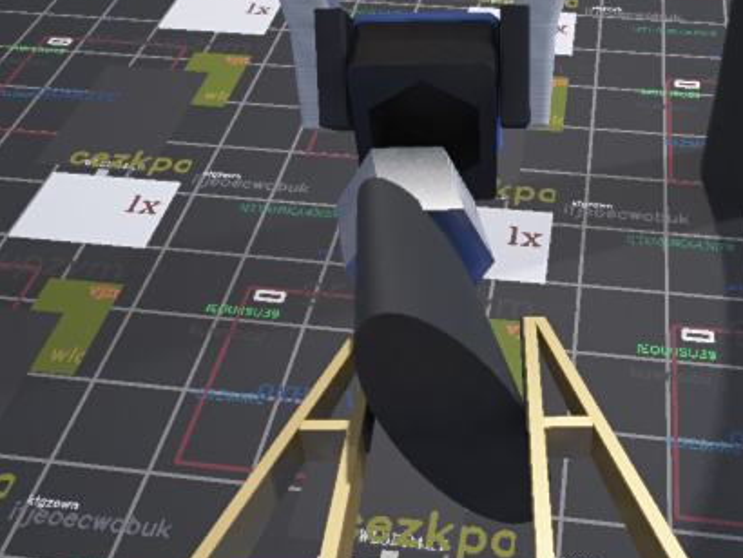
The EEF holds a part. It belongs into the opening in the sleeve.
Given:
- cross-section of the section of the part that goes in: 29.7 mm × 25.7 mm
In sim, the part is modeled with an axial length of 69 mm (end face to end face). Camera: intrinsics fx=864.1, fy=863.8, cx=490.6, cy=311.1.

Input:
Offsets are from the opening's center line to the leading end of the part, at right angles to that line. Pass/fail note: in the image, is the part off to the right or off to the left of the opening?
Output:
Off to the left
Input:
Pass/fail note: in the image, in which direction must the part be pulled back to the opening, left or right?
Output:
Right
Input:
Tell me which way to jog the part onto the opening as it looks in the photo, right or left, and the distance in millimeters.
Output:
Right, 3.2 millimeters
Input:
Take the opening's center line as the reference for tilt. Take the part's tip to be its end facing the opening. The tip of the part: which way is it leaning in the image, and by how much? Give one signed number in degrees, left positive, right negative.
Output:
11°
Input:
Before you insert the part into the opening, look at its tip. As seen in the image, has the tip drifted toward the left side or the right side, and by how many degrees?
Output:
The left side, 11 degrees
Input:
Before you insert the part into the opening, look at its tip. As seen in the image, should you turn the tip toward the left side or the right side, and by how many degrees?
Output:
The right side, 11 degrees
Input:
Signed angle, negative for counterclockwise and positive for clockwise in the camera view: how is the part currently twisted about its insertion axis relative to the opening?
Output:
-23°
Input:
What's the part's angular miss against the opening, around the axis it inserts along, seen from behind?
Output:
23 degrees counterclockwise
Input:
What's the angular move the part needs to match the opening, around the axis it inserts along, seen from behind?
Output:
23 degrees clockwise
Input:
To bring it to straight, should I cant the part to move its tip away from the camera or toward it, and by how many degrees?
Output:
Tip toward the camera, 4°
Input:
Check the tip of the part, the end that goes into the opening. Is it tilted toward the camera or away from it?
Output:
Away from it
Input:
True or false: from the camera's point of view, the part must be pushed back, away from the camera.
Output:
True
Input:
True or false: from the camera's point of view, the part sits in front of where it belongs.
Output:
True
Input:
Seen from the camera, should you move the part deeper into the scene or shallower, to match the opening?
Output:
Deeper
